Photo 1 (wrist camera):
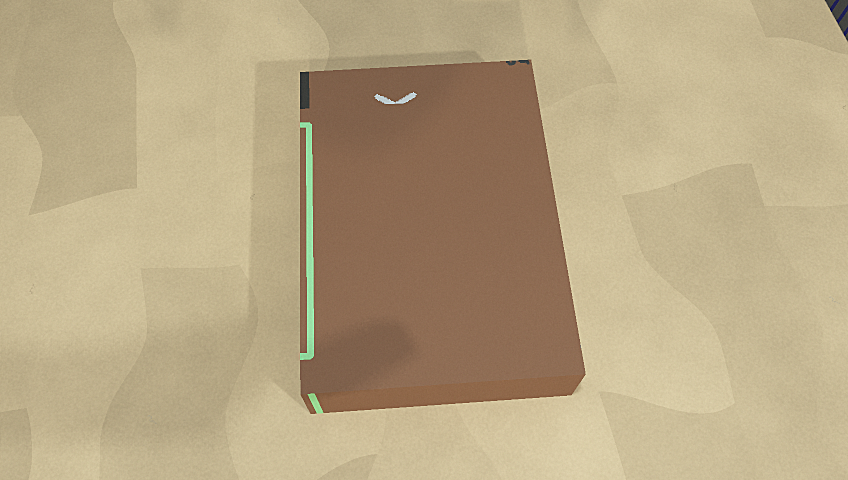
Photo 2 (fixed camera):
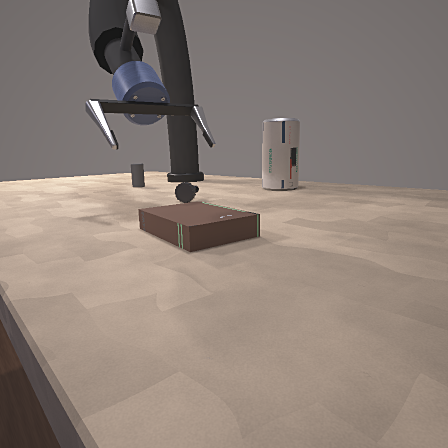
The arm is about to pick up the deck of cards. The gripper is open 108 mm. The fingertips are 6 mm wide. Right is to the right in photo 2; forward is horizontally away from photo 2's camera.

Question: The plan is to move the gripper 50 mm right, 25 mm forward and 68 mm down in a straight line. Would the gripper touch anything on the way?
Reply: No.
